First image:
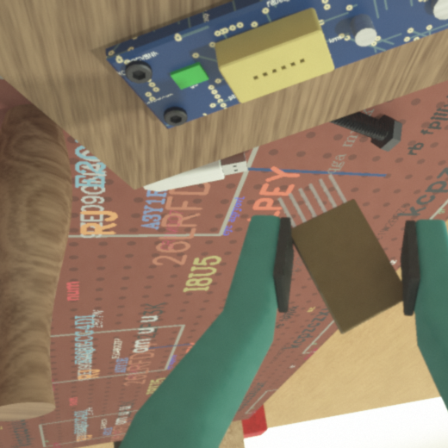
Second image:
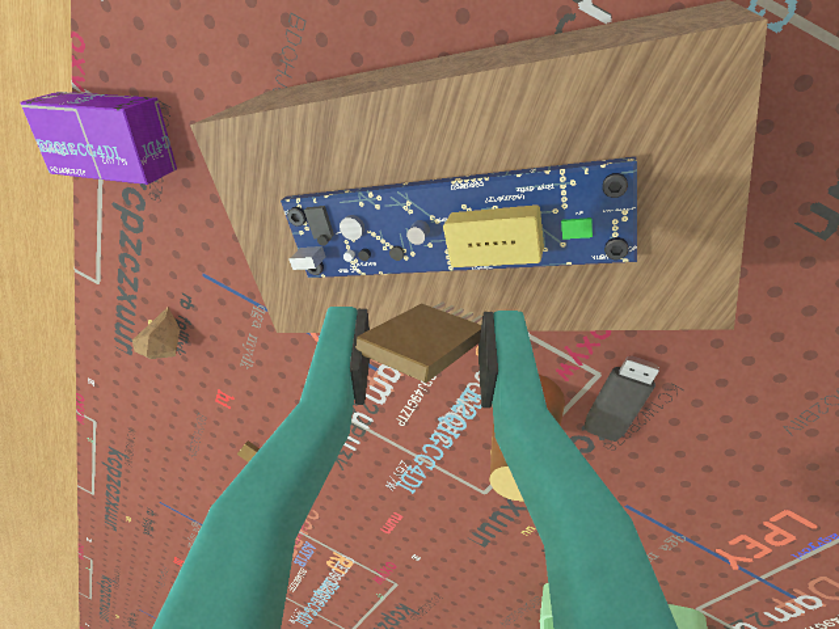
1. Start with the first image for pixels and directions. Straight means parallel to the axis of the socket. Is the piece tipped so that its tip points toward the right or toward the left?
Its tip points toward the left.
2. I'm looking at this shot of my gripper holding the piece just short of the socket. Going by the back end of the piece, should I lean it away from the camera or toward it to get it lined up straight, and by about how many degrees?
Toward the camera, 15°
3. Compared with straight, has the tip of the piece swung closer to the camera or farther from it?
closer
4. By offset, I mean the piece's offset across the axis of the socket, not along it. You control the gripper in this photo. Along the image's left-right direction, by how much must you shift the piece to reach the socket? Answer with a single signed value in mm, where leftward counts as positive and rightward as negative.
-0.8 mm
